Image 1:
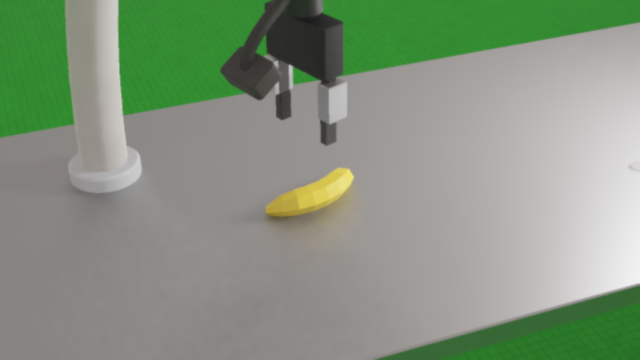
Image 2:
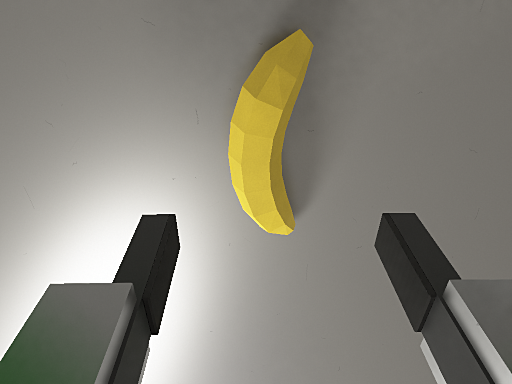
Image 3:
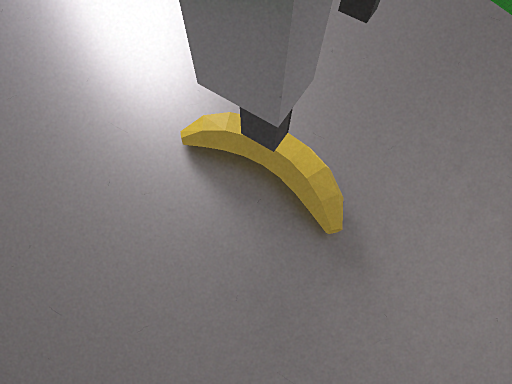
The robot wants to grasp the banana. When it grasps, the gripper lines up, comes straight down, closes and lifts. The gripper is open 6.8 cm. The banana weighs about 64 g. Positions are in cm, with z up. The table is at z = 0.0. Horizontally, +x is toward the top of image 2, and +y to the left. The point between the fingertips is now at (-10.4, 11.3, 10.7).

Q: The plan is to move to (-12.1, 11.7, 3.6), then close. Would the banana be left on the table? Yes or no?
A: Yes
